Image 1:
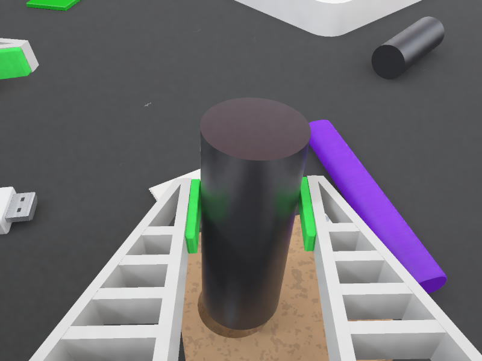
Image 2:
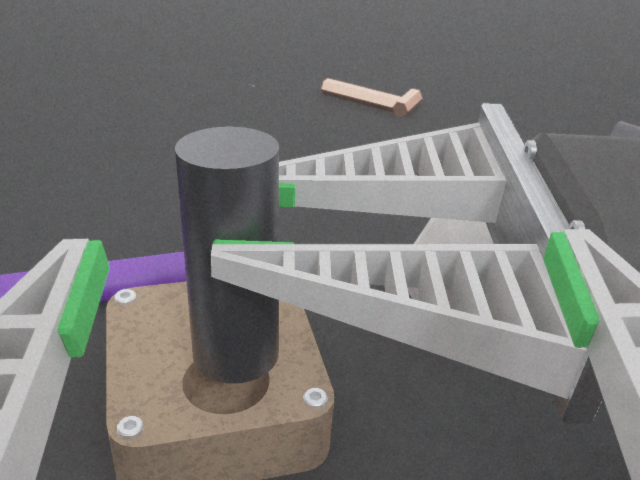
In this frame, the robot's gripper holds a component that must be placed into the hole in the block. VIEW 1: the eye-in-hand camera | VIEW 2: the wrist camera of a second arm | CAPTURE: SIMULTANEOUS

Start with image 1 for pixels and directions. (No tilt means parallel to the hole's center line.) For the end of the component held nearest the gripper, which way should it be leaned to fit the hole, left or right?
left
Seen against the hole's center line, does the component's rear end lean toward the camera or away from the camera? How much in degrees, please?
away, 1°
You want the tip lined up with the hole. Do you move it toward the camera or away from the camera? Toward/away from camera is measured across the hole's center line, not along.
away
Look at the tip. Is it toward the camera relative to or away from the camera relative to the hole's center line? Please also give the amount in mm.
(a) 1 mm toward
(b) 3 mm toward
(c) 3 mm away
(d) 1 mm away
b
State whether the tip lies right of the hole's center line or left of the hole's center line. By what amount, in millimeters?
right, 2 mm
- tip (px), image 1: (240, 294)
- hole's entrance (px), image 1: (235, 302)
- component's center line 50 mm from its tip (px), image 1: (253, 154)
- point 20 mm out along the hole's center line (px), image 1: (234, 261)
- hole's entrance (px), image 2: (226, 380)
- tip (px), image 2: (236, 353)
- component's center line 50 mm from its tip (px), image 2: (228, 176)
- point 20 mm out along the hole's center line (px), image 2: (224, 322)
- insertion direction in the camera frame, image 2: [-0.06, 0.82, 0.57]
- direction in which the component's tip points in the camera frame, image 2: [-0.03, 0.85, 0.52]
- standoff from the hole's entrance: 8 mm
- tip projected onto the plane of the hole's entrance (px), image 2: (236, 376)
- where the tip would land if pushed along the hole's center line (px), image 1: (240, 310)
